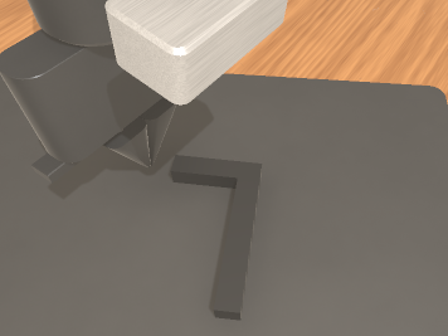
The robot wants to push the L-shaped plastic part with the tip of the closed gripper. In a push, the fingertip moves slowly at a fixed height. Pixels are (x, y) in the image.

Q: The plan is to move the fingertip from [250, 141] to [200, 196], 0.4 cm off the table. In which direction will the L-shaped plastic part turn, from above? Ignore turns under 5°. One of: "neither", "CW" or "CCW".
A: CCW
